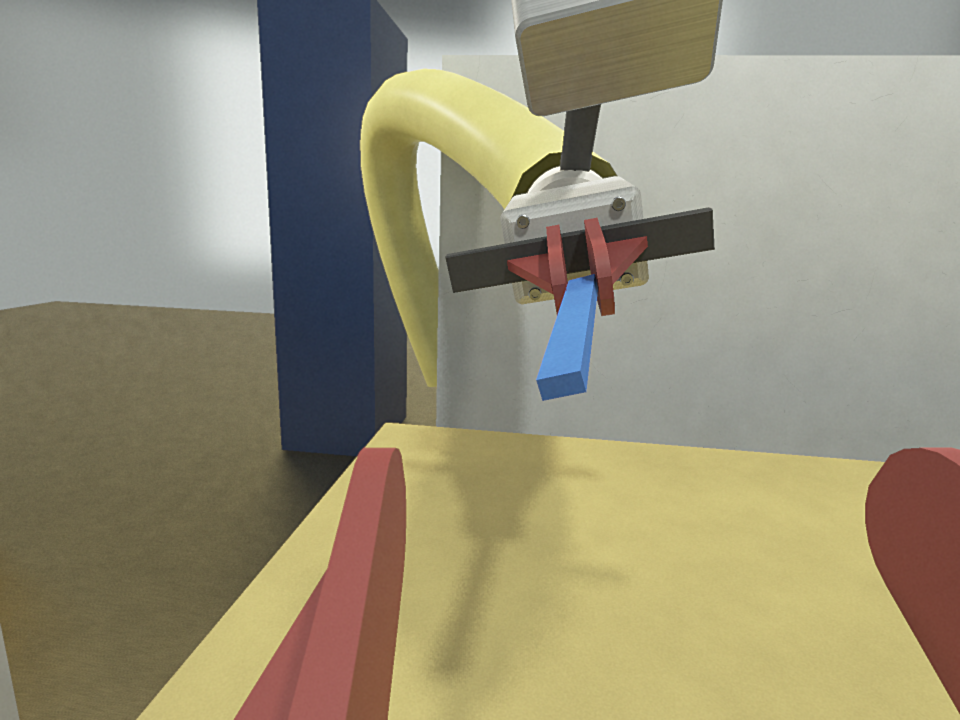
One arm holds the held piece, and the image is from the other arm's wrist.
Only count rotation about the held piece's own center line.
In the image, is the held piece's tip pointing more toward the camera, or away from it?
Toward
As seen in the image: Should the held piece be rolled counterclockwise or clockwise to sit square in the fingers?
Clockwise
